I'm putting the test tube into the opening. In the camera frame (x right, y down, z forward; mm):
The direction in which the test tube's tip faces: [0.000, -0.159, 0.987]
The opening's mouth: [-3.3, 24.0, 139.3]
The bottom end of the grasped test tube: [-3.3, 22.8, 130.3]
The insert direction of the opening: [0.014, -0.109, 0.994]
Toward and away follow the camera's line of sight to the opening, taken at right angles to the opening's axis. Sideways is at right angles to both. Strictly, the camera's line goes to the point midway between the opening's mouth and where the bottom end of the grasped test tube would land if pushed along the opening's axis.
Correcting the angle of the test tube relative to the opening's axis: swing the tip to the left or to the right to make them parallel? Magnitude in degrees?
Right, 1°

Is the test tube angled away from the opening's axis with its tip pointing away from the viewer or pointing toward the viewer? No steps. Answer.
Toward

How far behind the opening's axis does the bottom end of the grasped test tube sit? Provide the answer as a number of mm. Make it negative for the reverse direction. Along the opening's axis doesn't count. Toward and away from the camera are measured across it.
-2.2
